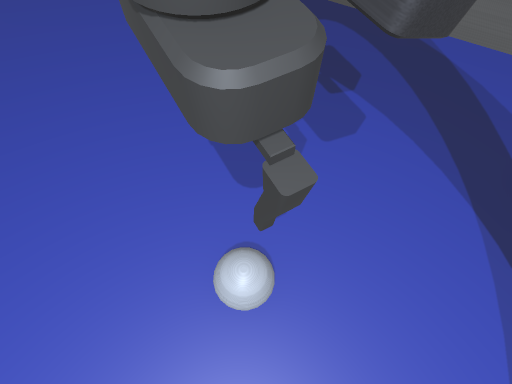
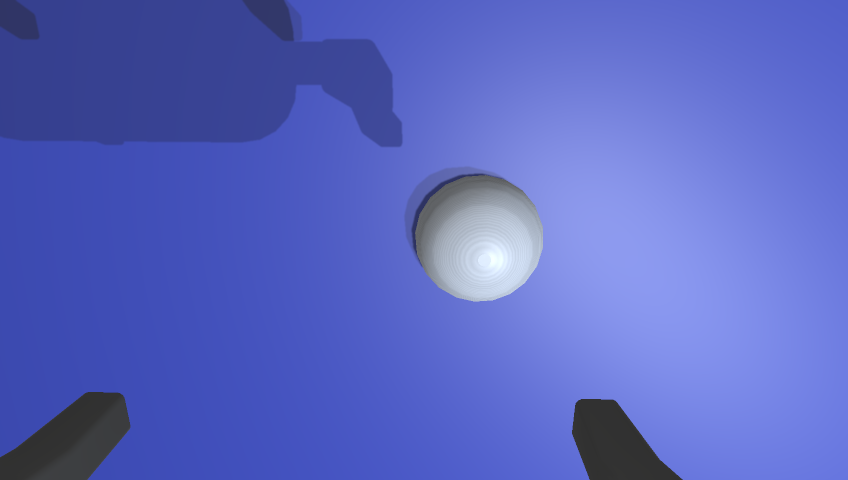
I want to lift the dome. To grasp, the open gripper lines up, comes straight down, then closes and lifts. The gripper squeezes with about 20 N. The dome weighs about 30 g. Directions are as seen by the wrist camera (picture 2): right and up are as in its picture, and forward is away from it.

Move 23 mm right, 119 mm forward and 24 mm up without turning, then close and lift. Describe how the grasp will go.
It slips out of the fingers as they lift.

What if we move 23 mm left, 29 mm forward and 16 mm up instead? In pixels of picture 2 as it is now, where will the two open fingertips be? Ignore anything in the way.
(101, 310) and (449, 315)

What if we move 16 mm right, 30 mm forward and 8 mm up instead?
(258, 341) and (605, 345)

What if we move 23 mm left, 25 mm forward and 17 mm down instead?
(91, 447) and (448, 453)

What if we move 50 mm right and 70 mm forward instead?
(396, 342) and (663, 346)

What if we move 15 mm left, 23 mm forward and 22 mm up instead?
(122, 290) and (485, 295)

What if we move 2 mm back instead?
(121, 416) and (576, 422)
